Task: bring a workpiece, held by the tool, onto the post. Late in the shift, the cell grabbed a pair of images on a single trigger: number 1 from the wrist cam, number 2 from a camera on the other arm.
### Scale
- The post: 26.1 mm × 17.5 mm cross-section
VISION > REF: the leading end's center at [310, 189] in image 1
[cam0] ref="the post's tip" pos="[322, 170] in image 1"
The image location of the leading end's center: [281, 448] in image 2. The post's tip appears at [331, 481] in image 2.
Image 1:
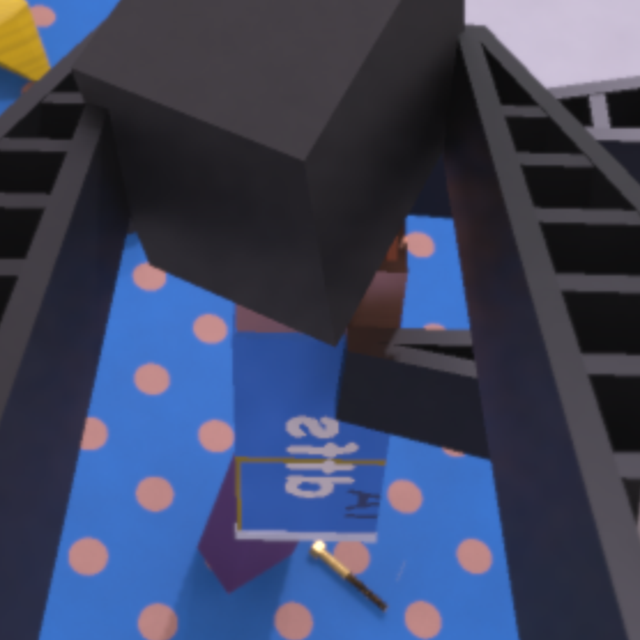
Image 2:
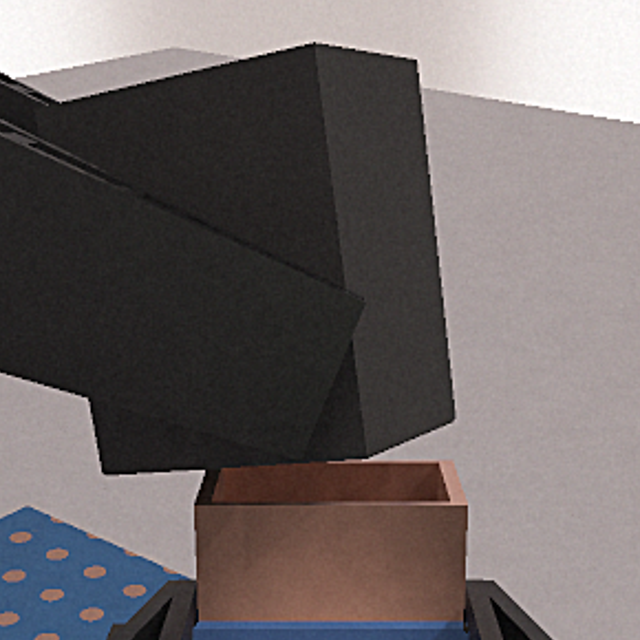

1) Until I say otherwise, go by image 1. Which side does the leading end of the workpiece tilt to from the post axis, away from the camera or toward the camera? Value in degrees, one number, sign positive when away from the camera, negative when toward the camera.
8

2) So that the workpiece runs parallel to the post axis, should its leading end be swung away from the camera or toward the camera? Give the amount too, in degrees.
Toward, 8°

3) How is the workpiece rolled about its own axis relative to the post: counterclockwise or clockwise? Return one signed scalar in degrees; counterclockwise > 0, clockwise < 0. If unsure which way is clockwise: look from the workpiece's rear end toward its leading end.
-27

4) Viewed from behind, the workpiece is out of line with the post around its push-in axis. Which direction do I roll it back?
Counterclockwise

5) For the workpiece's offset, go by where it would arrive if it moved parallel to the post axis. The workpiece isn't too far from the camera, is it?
No, it isn't.

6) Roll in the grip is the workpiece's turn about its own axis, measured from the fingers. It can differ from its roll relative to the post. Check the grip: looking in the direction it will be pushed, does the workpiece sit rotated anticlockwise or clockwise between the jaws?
It sits rotated clockwise between the jaws.

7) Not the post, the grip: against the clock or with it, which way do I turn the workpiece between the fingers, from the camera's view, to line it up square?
against

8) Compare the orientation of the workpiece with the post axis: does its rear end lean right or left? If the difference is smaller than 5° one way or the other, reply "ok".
Left

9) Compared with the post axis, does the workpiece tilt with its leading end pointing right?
Yes

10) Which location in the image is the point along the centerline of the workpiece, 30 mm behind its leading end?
[280, 9]

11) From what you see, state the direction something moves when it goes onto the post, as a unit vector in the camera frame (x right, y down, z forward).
[-0.03, 0.64, 0.77]

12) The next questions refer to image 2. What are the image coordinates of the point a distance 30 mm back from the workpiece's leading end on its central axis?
[235, 133]

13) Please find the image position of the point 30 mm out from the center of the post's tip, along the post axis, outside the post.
[331, 164]

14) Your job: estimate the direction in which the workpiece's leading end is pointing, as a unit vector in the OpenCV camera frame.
[0.14, 0.95, 0.28]

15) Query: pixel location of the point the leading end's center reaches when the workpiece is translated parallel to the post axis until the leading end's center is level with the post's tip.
[282, 477]

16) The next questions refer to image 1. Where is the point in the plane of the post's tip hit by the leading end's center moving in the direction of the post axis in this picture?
[309, 207]
